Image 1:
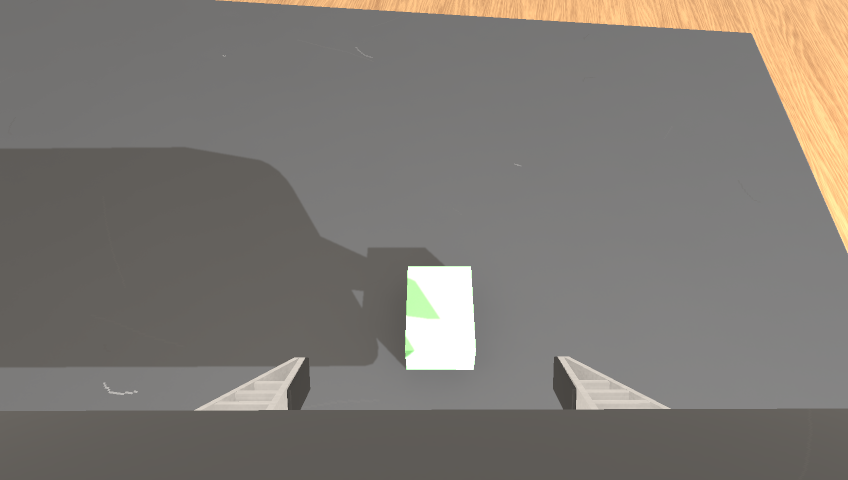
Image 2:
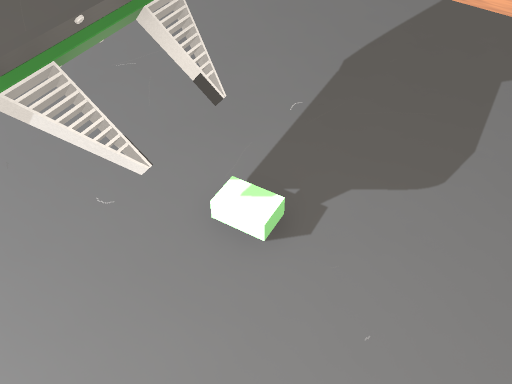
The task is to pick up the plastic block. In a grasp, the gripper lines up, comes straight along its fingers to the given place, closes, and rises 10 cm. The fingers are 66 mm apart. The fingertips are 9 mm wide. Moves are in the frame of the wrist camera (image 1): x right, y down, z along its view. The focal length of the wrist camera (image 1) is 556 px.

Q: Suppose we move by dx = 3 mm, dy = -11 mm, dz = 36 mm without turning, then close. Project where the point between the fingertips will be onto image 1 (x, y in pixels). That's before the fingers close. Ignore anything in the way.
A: (438, 314)

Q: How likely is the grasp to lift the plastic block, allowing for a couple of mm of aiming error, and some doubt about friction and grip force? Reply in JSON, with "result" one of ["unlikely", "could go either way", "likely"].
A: {"result": "unlikely"}

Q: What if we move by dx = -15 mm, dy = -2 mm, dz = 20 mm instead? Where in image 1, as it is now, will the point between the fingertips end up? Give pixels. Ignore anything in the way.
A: (382, 350)
